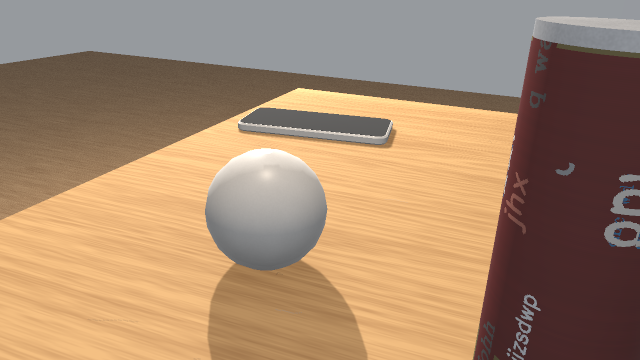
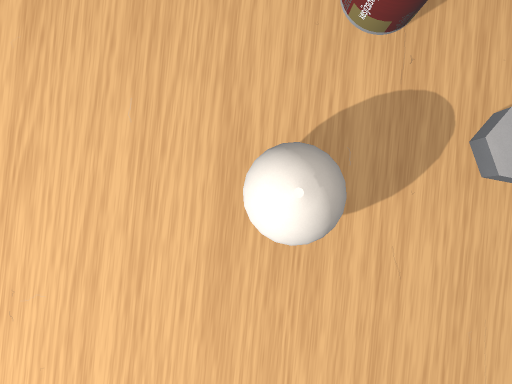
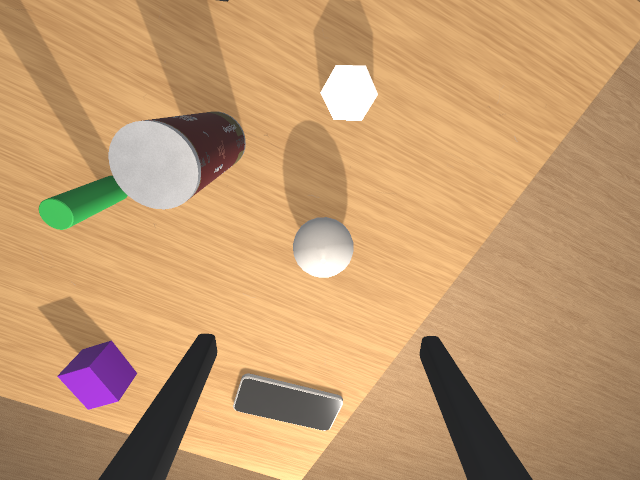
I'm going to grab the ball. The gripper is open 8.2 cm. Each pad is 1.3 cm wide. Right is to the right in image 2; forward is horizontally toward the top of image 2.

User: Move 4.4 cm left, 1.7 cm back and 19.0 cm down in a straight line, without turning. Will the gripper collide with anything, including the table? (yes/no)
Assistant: no
